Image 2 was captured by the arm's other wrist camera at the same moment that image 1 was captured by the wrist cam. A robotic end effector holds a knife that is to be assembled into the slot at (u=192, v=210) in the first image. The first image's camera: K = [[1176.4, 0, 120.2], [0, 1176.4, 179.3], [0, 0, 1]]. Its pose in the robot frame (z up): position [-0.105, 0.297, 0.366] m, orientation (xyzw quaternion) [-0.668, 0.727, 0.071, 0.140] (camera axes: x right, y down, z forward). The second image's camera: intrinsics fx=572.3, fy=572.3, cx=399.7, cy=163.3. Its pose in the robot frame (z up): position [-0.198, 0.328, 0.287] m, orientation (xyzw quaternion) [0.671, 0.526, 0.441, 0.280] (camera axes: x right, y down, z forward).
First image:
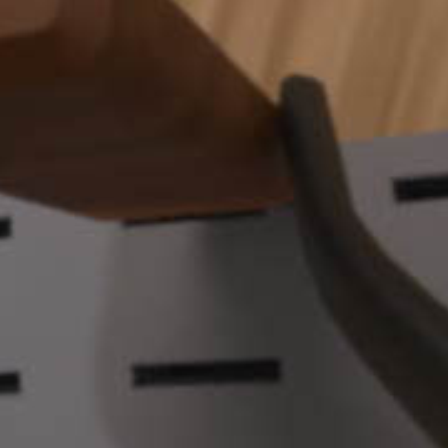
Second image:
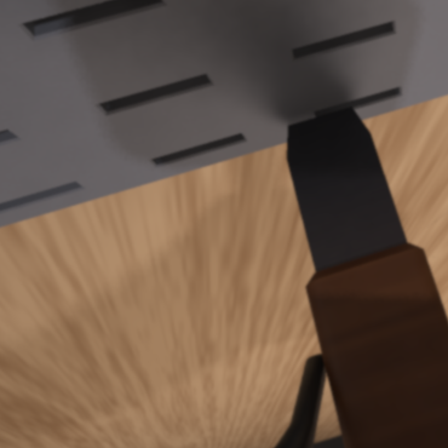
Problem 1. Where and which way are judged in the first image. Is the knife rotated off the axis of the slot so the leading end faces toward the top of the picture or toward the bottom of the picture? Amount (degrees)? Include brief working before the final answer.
Leading end at (256, 205)
50 mm back along its center line: (147, 148)
If it were straight, that would be at (150, 170)
The difference has a component of 22.0 px toward the top of the picture
At about 11.2 px/mm, that's 22.0 / 11.2 = 2.0 mm
Its back end leans asin(2.0 / 50) = 2° that way, so its leading end points toward the bottom of the picture
Answer: 2° down

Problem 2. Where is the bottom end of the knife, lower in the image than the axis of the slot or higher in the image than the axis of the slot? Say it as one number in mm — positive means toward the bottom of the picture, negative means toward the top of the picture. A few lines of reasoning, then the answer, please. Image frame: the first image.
Leading end at (256, 205), slot at (192, 210)
Gap along the axis ≈ 0.7 mm
Pushed straight in, it lands at (257, 206)
Its miss has a component of 2.9 px toward the top of the picture
Scale that way ≈ 7.64 px/mm
Offset = 2.9 / 7.64 = 0.4 mm
Answer: -0.4

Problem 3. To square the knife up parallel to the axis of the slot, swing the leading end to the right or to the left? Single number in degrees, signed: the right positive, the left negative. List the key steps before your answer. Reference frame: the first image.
Leading end at (256, 205)
50 mm back along its center line: (147, 148)
If it were straight, that would be at (150, 170)
The difference has a component of 3.0 px to the left
At about 10.84 px/mm, that's 3.0 / 10.84 = 0.3 mm
Its back end leans asin(0.3 / 50) = 0° that way
Answer: 0

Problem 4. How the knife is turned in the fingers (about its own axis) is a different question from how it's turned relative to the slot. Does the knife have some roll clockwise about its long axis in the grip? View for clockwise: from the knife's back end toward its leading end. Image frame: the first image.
no

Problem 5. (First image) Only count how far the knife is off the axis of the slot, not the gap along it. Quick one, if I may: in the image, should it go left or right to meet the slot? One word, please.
left
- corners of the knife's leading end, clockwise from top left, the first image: (201, 207), (313, 196), (313, 204), (202, 214)
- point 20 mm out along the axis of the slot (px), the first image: (150, 200)
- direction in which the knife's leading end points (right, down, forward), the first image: [0.30, 0.12, 0.94]
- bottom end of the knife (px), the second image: (320, 116)
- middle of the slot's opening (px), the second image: (357, 103)
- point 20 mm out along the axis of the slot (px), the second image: (383, 180)
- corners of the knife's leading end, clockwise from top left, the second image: (287, 125), (351, 106), (352, 108), (288, 127)
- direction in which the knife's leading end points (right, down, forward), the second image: [-0.30, -0.86, 0.42]
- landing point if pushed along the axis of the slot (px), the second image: (319, 114)

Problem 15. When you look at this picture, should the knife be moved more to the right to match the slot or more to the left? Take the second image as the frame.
right
